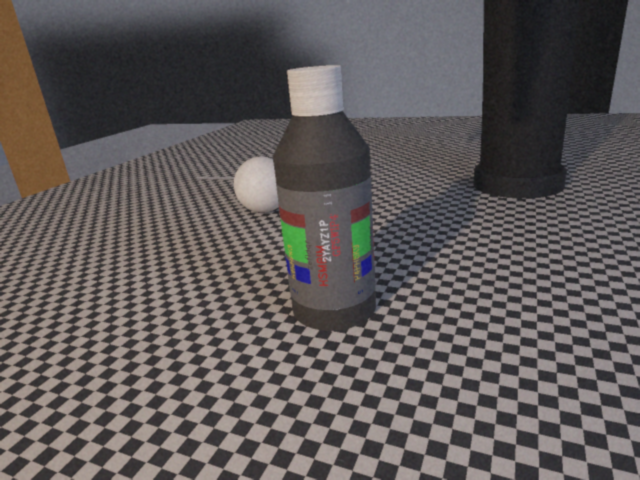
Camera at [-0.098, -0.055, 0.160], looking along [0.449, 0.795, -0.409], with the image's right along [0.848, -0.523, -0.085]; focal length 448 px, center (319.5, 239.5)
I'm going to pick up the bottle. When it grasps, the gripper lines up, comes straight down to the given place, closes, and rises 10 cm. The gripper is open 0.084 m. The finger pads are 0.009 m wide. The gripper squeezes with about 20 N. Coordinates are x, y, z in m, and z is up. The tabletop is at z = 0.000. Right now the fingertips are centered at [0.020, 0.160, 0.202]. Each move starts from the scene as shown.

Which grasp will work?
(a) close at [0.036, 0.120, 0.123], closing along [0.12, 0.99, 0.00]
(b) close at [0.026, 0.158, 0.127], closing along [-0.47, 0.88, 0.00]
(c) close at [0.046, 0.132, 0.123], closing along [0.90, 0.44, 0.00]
(b)

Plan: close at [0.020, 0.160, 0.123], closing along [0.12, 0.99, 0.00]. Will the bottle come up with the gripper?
Yes

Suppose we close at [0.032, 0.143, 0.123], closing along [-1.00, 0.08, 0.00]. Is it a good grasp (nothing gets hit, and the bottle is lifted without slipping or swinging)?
No
